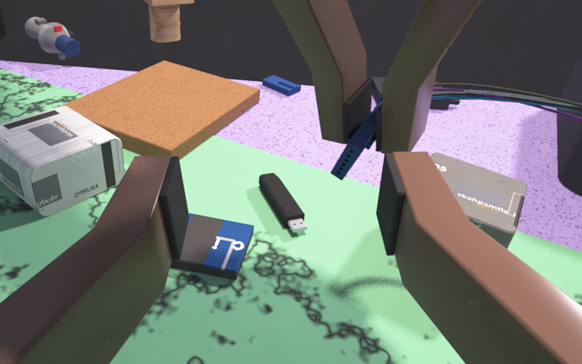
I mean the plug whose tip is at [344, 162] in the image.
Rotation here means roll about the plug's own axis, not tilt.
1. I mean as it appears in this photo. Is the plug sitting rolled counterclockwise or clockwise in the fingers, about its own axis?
Clockwise
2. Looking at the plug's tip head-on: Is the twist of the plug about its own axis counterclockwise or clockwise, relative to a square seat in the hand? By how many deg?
Clockwise, 26°
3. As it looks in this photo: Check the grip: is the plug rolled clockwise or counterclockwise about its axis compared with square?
Clockwise
